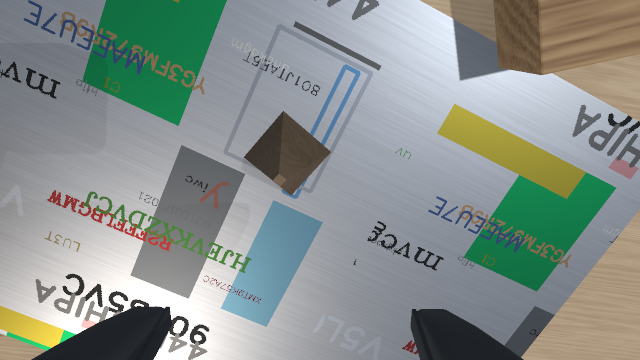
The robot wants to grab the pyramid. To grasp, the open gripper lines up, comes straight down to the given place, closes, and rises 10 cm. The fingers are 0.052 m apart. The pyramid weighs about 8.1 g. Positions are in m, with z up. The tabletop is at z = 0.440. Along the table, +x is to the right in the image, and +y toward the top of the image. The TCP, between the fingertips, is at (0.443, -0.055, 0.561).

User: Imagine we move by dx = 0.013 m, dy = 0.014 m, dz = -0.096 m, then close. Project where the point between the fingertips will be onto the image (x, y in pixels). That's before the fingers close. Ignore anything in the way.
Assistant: (337, 146)

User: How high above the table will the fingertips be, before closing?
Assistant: 0.024 m

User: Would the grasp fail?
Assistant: Yes
